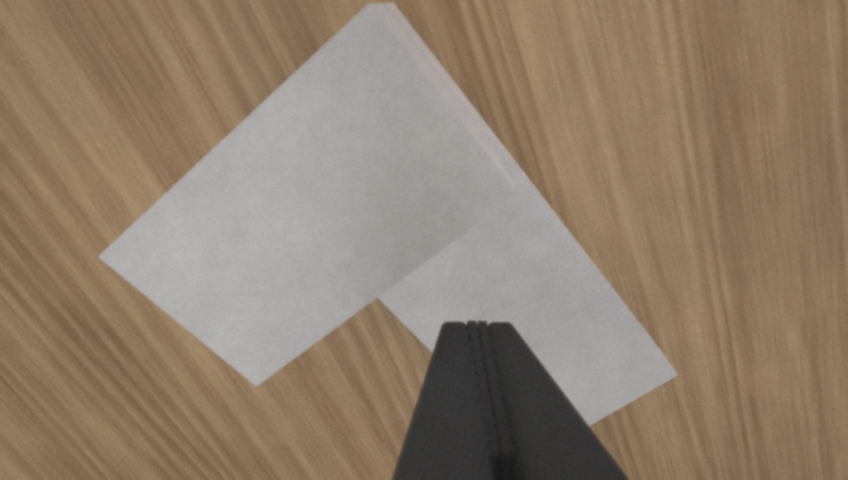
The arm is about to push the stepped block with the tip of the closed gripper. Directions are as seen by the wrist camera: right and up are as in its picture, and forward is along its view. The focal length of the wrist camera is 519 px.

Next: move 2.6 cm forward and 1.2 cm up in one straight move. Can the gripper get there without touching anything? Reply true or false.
true
